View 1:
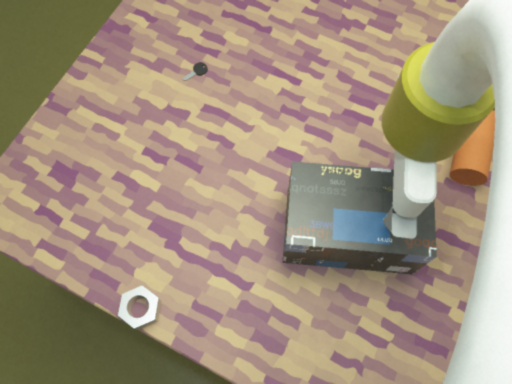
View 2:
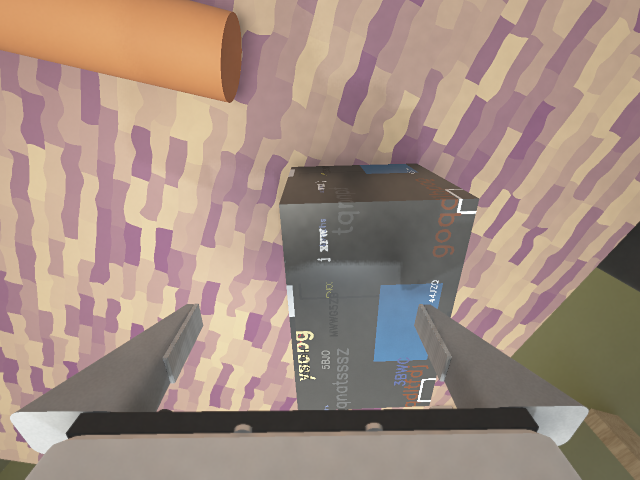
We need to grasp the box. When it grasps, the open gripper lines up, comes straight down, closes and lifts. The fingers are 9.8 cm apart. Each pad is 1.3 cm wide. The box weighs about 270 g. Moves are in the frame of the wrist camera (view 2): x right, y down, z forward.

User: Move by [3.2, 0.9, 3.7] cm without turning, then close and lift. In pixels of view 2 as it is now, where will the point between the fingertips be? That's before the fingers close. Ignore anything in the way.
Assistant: [367, 313]

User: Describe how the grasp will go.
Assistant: It's held firmly, and lifts cleanly.

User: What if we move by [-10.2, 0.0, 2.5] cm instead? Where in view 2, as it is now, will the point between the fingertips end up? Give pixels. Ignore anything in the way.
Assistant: [124, 302]

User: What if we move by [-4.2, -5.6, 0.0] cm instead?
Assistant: [217, 191]
